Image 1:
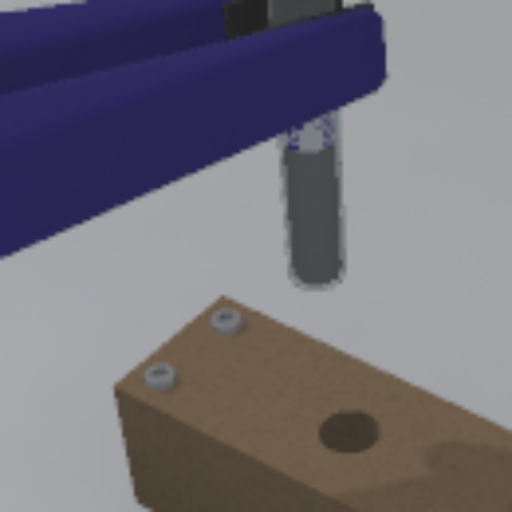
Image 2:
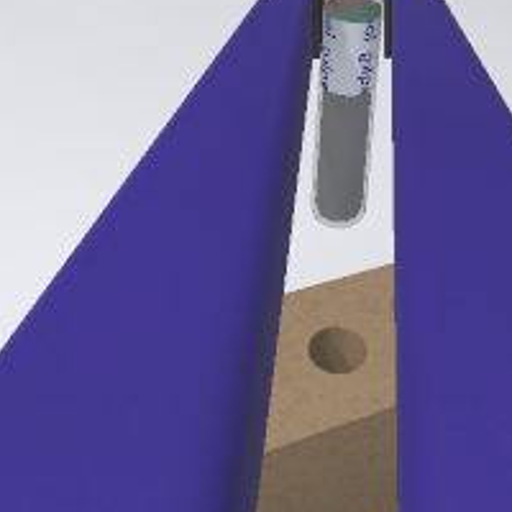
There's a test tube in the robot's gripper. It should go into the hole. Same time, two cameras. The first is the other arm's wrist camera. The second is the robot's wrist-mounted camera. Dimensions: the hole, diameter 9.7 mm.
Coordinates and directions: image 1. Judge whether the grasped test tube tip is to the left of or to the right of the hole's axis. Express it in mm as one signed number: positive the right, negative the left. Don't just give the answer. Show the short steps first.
Leading end at [317, 276], hole at [349, 431]
Gap along the axis ≈ 29.4 mm
Pushed straight in, it lands at [330, 426]
Its miss has a component of 19.4 px to the left
Scale that way ≈ 6.39 px/mm
Offset = 19.4 / 6.39 = 3.0 mm
Final answer: -3.0

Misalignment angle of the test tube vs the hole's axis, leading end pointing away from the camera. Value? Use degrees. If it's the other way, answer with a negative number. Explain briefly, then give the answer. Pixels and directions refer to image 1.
If it were straight, the test tube would be seen about 52° from end-on
It's seen about 54° from end-on
Its rear end leans 54 - 52 = 2° further from the camera, so its leading end points nearer to the camera
Final answer: -2

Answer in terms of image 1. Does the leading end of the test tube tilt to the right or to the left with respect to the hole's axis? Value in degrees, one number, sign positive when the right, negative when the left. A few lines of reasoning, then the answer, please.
Leading end at [317, 276]
30 mm back along its center line: [306, 88]
If it were straight, that would be at [302, 94]
The difference has a component of 4.3 px to the right
At about 7.56 px/mm, that's 4.3 / 7.56 = 0.6 mm
Its rear end leans asin(0.6 / 30) = 1° that way, so its leading end points to the left
Final answer: -1

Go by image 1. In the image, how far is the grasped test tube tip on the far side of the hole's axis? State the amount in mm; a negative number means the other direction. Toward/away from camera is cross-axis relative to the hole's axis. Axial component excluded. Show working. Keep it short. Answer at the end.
Image 1: leading end at [317, 276], hole at [349, 431]
Image 2: leading end at [338, 212], hole at [337, 349]
Let g be the gap along the axis, d the offset away from image 1's camera, and s the offset to the right in image 1
s ≈ -3.0 mm
In image 1 it looks 22.6 mm out along the axis: 0.73 g + 0.68 d = 22.6
In image 2 it looks -2.4 mm across the axis (right is positive): -0.94 d + 0.33 s = -2.4
Solving: g = 29.6 mm, d = 1.5 mm
Final answer: 1.5
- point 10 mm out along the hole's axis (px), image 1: [346, 383]
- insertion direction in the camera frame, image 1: [0.04, 0.64, 0.77]
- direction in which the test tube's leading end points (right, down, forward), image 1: [0.02, 0.67, 0.74]
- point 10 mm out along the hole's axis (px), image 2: [343, 302]
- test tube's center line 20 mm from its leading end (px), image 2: [346, 98]
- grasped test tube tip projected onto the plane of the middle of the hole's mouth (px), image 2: [321, 359]

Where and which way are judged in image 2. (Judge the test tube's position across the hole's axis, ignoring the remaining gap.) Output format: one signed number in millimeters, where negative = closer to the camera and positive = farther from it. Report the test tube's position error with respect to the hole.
-2.3

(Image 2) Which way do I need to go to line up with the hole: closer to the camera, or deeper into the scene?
Deeper into the scene.
